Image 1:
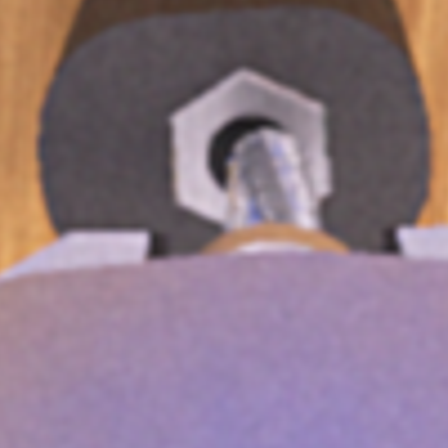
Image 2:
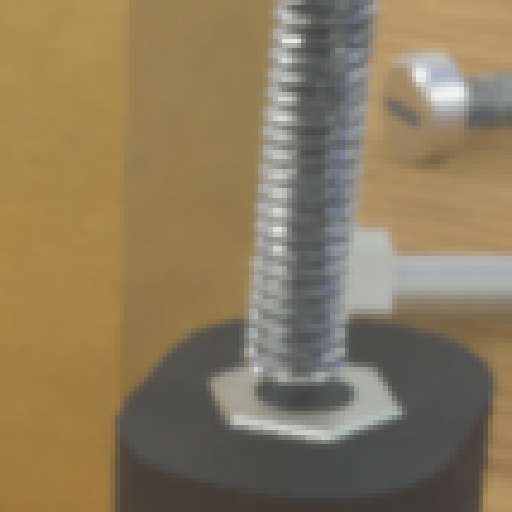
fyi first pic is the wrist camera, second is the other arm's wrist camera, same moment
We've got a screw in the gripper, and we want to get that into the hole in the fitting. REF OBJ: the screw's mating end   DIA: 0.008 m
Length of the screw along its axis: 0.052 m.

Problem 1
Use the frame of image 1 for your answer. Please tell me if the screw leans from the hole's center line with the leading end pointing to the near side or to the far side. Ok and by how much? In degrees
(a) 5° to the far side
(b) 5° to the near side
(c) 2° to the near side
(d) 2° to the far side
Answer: d
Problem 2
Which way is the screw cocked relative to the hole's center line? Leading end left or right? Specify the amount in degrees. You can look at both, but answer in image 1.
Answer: 0°
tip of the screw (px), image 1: (270, 171)
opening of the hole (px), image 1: (250, 157)
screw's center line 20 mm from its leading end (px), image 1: (272, 230)
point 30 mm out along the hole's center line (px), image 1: (249, 260)
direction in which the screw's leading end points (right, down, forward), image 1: [0.01, -0.22, 0.98]
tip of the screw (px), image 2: (292, 366)
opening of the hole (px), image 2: (304, 392)
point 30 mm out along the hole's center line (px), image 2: (327, 23)
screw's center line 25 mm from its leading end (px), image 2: (322, 58)
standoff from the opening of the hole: 2.9 mm
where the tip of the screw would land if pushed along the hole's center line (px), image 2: (290, 399)
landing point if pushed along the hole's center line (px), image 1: (270, 162)
